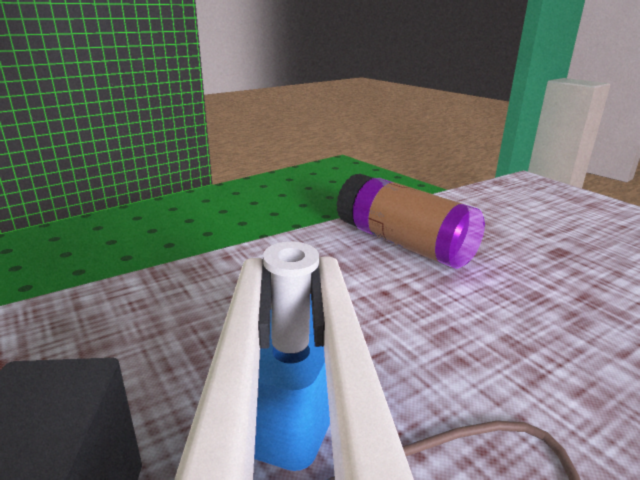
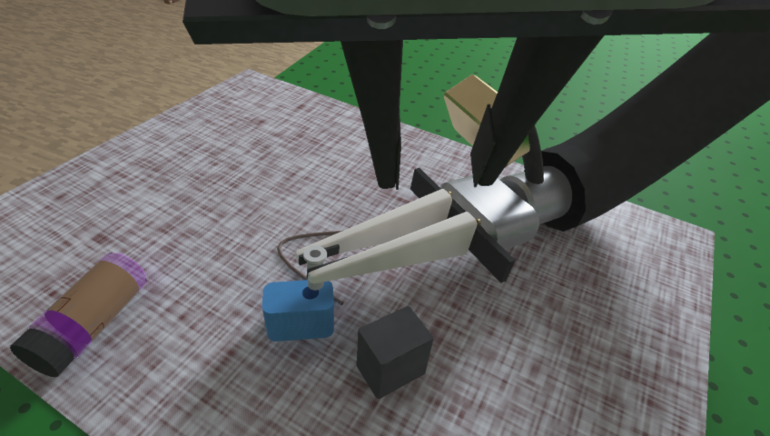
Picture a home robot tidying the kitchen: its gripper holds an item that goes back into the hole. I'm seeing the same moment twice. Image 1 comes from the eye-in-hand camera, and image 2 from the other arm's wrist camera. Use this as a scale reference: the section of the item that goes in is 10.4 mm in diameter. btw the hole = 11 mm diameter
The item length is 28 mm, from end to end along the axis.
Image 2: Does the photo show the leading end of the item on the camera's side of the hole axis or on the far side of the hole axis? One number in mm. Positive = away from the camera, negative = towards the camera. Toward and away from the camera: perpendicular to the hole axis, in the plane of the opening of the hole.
1.2
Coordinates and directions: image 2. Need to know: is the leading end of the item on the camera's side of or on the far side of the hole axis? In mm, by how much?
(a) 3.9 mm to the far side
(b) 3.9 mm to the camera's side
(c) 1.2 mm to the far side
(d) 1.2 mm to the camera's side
c
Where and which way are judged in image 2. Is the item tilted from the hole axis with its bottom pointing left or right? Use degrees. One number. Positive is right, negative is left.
-1
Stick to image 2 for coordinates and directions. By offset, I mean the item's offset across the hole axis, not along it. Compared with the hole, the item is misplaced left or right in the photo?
Right
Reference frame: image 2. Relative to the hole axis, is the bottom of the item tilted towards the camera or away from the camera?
towards
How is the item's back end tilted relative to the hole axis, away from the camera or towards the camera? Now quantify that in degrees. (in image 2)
2 deg away
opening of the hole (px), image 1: (291, 350)
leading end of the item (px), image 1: (290, 340)
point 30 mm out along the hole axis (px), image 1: (289, 260)
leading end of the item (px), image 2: (315, 284)
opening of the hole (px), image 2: (310, 292)
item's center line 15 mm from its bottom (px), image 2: (315, 267)
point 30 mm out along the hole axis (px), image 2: (308, 261)
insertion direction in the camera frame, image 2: [-0.07, 0.73, 0.68]
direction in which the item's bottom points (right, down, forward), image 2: [-0.09, 0.76, 0.65]
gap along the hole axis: 6.8 mm
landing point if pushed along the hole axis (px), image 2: (315, 290)
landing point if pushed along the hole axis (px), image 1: (290, 359)
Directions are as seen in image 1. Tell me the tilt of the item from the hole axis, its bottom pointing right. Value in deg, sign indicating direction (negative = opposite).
-1
